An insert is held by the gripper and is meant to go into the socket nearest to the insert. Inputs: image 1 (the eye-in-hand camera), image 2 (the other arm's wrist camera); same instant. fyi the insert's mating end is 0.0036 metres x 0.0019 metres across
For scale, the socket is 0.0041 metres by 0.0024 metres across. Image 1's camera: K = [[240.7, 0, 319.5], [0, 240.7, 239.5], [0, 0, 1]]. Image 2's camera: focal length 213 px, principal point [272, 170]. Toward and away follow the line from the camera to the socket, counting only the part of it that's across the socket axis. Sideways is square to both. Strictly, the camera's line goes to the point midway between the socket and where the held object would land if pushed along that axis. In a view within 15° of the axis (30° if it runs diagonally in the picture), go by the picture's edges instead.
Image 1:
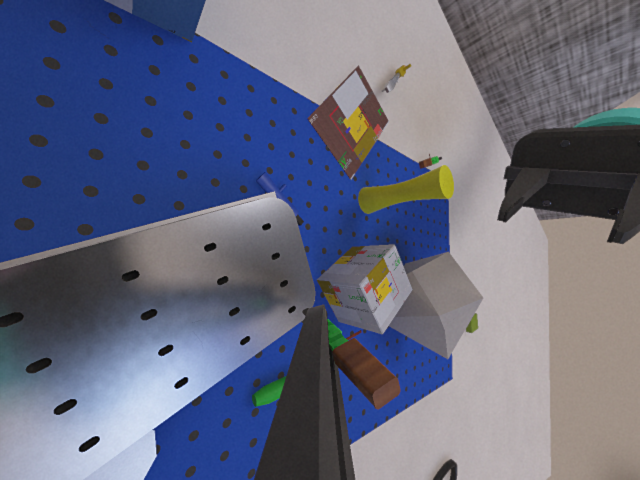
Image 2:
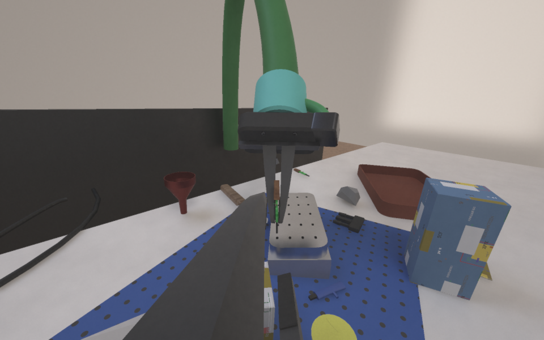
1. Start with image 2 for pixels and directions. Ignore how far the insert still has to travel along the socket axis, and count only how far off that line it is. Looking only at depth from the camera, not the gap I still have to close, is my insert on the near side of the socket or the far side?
It's on the near side.
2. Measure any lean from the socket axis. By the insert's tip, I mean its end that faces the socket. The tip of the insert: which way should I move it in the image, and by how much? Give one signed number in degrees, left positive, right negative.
-3°
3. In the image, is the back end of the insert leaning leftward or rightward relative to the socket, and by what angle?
Rightward, 3°
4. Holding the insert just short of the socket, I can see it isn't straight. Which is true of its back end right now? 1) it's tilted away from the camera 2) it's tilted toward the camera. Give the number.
1
